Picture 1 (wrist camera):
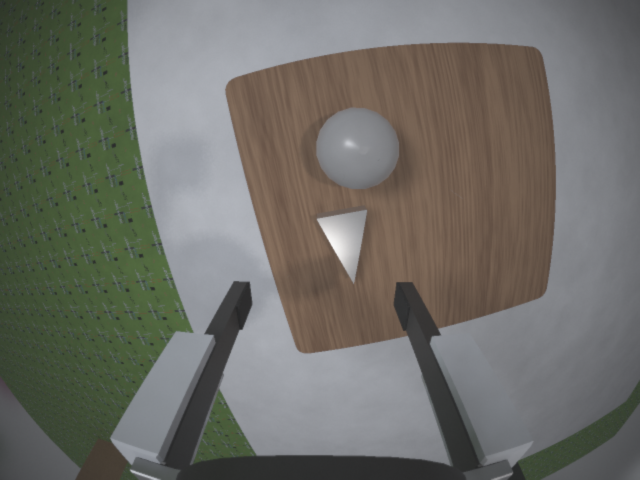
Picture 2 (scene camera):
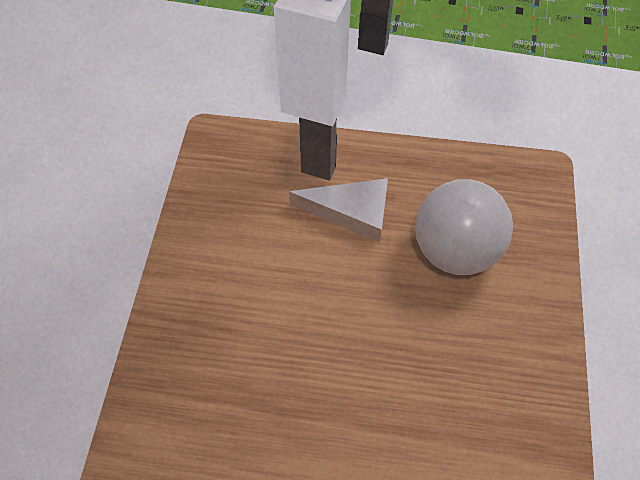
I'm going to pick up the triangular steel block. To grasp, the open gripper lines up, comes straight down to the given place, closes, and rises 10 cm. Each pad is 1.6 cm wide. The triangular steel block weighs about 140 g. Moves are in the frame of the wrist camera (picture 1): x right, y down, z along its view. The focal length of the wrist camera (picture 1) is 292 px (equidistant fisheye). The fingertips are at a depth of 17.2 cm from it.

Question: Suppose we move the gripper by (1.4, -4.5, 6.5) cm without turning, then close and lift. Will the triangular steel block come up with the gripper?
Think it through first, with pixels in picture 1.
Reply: Open fingertips: (286, 223) and (392, 224)
Their height above the table: 0.3 cm
Way in: clear.
The fingers overlap it by 1.3 cm from their tips.
Width at the pads: 3.7 cm
Once gripped, the pads press on it about 20° from head-on.
Weight: about 140 g
Center of mass: (345, 235), 0.9 cm horizontally from the middle of where it's gripped
The pads can hold that.
Answer: Yes.

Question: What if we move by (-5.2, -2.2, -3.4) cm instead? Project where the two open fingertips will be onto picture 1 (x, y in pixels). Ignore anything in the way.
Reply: (146, 258) and (305, 261)

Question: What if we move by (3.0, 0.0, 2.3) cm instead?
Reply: (303, 287) and (427, 286)
